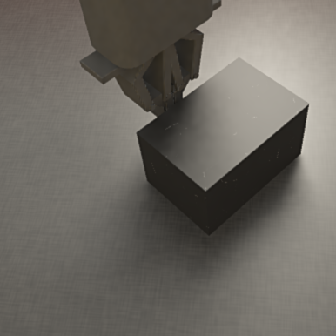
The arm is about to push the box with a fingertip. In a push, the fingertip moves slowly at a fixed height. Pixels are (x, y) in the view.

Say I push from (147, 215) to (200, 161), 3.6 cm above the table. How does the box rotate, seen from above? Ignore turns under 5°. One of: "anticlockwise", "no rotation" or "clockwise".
no rotation
